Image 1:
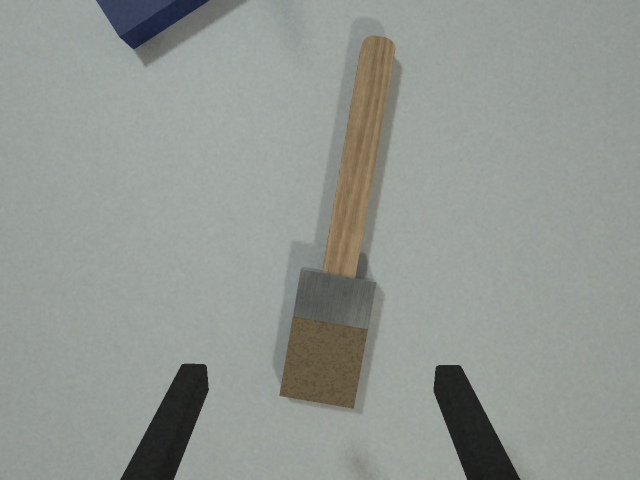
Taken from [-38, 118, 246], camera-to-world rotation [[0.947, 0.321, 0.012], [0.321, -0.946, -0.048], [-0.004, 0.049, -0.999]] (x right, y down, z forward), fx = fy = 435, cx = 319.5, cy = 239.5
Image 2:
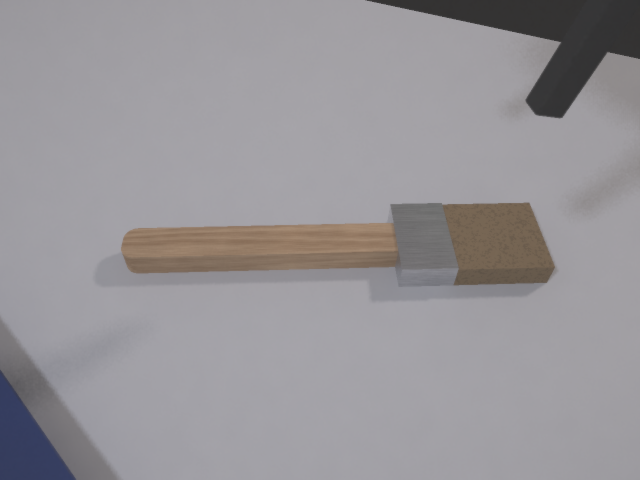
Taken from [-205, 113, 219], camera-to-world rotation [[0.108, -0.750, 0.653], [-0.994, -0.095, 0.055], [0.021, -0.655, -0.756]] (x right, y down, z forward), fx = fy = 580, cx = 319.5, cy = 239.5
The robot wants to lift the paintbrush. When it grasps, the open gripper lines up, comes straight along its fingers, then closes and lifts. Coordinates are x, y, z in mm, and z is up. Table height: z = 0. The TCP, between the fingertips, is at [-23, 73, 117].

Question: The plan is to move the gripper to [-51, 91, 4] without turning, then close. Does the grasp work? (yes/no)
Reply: no

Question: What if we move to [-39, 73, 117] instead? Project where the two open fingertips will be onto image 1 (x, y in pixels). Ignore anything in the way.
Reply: [158, 360] and [384, 362]

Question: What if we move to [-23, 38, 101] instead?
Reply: [189, 455] and [387, 456]

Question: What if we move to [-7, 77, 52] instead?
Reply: [282, 327] and [433, 328]

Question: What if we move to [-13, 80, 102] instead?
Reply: [256, 351] and [458, 352]
